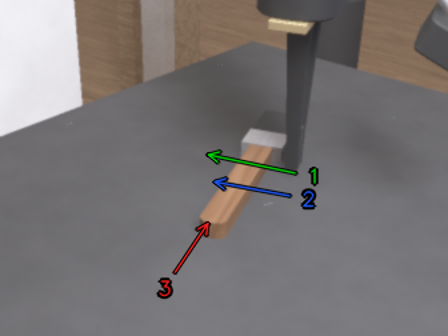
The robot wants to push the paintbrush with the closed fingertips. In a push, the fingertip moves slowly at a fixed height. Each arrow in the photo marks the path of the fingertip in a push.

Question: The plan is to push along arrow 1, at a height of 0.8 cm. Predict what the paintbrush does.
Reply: It slides, and turns clockwise by about 30° (seen from above).
